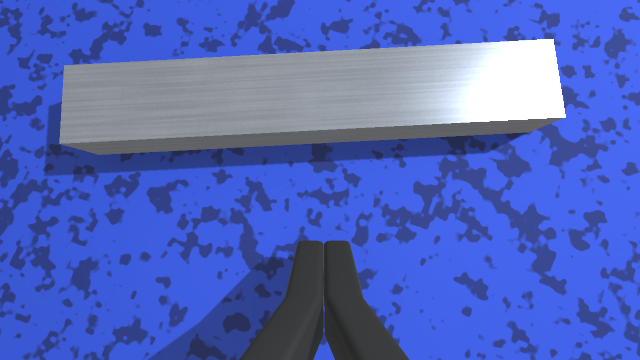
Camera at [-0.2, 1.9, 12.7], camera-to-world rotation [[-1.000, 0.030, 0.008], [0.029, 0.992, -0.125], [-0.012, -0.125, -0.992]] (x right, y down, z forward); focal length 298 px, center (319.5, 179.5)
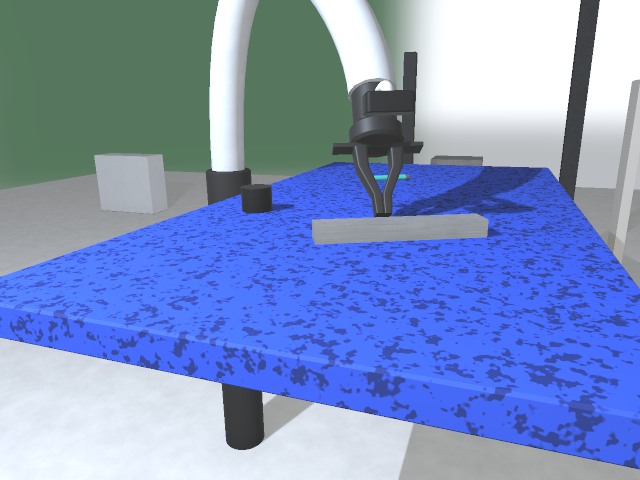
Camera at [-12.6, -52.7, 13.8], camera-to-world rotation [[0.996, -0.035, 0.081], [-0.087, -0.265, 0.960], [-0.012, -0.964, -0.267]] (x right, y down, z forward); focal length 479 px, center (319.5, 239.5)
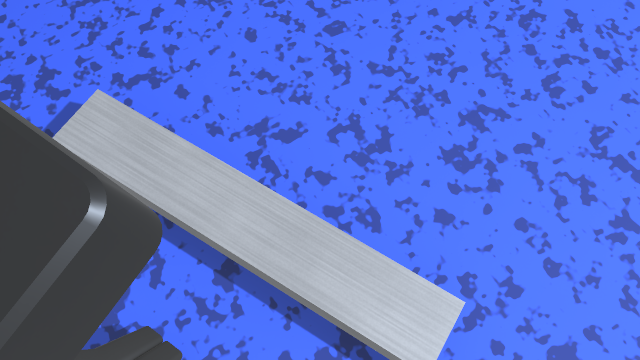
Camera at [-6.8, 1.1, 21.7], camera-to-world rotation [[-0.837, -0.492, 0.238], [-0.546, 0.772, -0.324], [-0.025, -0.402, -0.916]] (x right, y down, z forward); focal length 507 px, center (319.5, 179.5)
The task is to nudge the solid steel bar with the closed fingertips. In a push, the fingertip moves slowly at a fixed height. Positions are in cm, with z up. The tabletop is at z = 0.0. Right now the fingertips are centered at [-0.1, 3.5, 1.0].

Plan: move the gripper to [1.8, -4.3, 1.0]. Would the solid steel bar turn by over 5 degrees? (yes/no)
yes

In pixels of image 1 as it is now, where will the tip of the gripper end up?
[271, 70]

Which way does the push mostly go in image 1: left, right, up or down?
up

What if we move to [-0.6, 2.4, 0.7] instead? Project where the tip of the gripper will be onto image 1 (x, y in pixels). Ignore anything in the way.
[333, 230]
